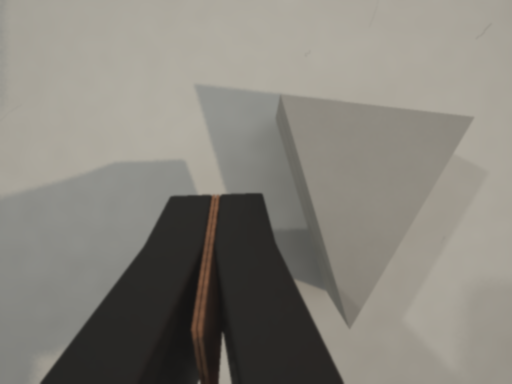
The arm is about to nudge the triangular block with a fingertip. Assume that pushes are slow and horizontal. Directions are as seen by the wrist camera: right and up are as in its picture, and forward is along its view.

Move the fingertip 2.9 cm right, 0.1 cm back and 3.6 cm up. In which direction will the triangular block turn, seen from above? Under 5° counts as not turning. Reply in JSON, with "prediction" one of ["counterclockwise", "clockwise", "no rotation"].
{"prediction": "clockwise"}
